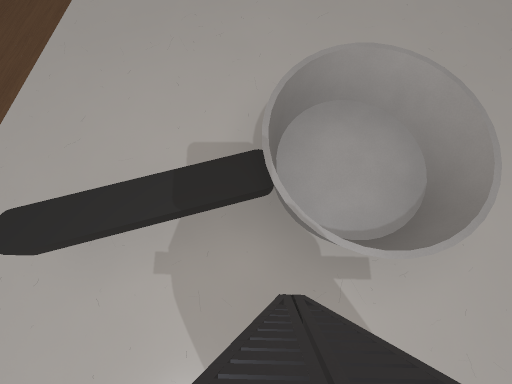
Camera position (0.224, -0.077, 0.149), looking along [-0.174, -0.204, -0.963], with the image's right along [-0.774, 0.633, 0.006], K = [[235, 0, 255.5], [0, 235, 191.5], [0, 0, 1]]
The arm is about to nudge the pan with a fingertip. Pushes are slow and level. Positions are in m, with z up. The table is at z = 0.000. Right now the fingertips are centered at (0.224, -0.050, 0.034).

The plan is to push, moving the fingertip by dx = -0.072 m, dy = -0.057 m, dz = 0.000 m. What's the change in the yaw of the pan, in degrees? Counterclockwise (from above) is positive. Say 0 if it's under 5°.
-21

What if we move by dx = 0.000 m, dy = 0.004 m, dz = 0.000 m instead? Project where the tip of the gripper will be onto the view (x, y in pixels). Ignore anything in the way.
(297, 312)
